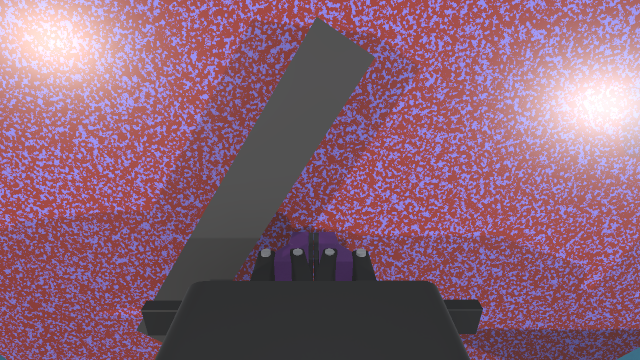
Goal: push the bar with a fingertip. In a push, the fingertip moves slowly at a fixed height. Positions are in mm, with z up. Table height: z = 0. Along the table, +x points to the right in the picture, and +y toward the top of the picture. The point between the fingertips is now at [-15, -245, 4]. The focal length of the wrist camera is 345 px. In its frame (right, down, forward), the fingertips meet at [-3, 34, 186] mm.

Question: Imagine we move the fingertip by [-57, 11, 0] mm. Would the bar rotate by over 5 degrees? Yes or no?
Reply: Yes

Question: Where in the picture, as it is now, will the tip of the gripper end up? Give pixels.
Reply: [206, 224]

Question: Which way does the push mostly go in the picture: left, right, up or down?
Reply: left

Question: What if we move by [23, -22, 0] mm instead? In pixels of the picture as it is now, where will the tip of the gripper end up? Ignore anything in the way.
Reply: [355, 279]

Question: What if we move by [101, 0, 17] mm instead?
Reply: [517, 257]

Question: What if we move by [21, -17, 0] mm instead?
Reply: [352, 271]
